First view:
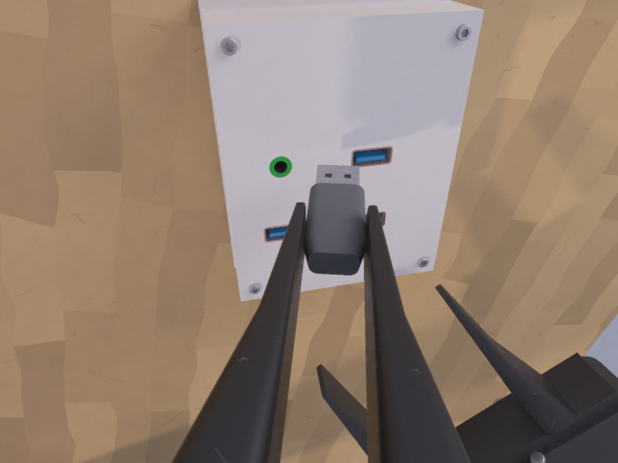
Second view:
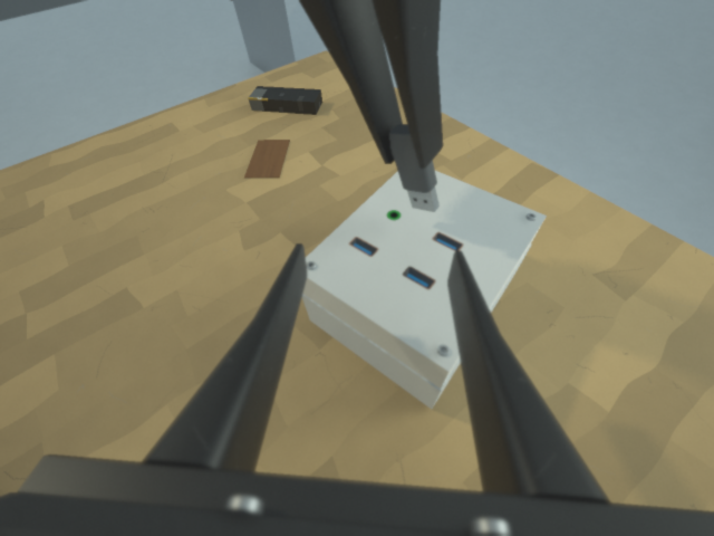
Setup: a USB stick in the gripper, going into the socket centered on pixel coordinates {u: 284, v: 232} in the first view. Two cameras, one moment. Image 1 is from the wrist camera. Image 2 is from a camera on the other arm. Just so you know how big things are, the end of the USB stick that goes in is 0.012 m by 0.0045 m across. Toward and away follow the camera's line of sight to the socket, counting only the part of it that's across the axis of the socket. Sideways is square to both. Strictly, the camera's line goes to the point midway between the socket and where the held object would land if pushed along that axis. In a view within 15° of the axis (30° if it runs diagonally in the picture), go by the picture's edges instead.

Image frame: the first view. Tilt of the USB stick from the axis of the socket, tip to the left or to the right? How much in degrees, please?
18° right

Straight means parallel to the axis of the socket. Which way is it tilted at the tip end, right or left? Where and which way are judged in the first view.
right

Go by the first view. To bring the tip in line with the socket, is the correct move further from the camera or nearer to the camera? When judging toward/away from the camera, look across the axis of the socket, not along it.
Further

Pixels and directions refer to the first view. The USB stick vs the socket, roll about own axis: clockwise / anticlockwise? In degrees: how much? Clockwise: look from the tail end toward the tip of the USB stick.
0°

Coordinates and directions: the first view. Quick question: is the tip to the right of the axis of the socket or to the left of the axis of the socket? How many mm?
23 mm right

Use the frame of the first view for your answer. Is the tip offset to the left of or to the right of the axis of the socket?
Right
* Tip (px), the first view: [338, 171]
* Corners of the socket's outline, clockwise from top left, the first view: [265, 228], [302, 223], [302, 236], [266, 241]
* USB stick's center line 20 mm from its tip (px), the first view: [336, 214]
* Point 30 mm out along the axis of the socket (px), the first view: [302, 291]
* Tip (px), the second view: [425, 207]
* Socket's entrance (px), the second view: [363, 246]
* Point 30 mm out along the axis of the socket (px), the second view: [360, 196]
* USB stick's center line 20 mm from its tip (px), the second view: [415, 170]
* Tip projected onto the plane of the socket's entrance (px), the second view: [422, 225]
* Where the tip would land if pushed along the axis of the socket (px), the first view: [327, 154]

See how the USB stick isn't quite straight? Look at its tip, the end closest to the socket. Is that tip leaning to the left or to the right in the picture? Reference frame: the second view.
Right

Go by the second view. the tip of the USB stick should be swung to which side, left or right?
left
